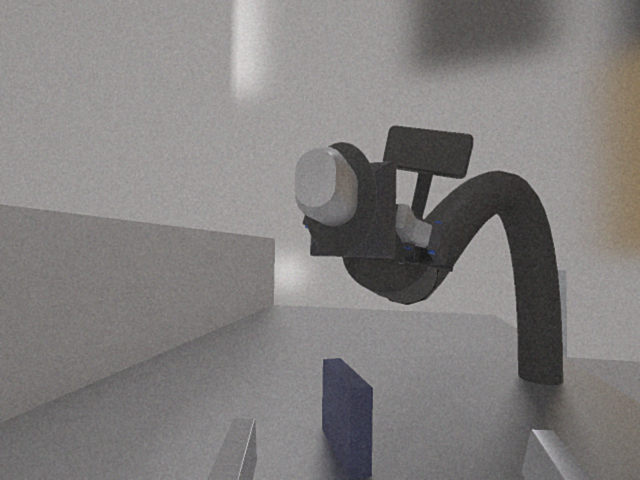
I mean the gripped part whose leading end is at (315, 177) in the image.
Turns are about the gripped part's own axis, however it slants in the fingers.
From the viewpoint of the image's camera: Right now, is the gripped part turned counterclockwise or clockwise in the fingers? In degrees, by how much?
11° counterclockwise
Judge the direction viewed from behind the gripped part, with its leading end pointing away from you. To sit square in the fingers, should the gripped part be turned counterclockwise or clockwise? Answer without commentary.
Counterclockwise
